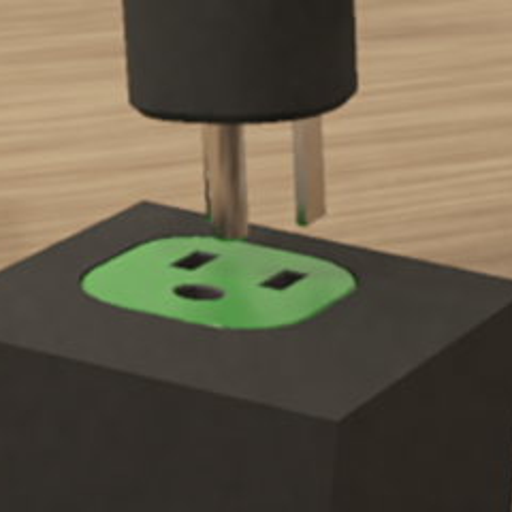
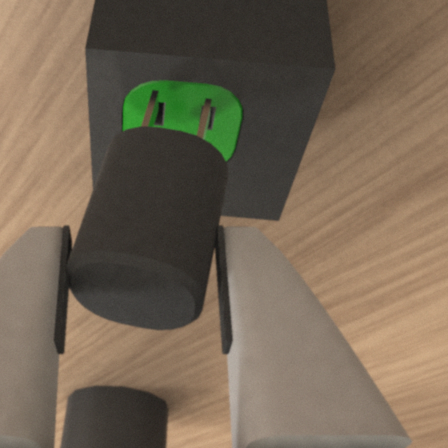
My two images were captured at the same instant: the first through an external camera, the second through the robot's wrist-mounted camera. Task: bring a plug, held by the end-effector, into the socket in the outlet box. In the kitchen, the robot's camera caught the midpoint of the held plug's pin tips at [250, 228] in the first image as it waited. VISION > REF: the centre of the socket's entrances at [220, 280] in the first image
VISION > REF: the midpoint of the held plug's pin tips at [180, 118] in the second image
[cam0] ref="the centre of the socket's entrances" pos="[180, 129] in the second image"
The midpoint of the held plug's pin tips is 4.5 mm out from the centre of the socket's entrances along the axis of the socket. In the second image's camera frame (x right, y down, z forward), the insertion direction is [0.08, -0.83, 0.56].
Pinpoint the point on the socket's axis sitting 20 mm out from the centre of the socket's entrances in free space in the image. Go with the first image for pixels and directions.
[230, 126]
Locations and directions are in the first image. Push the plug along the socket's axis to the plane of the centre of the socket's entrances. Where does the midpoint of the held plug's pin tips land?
[247, 262]
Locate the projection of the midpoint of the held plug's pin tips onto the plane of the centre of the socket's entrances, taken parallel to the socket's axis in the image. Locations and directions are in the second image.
[181, 105]
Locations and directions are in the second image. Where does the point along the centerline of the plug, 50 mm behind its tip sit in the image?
[134, 290]
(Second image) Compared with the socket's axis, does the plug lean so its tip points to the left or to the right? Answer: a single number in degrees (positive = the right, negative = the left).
+7.9
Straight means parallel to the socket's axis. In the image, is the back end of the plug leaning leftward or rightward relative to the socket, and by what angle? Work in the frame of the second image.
Leftward, 7.9°
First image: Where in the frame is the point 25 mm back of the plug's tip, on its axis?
[240, 32]
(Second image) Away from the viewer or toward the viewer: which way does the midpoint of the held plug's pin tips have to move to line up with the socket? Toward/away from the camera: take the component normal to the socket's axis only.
Away
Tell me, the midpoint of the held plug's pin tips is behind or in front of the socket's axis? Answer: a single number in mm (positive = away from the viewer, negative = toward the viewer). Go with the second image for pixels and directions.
-8.8
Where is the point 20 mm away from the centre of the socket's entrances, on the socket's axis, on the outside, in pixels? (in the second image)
[176, 190]
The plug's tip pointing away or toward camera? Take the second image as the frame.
away
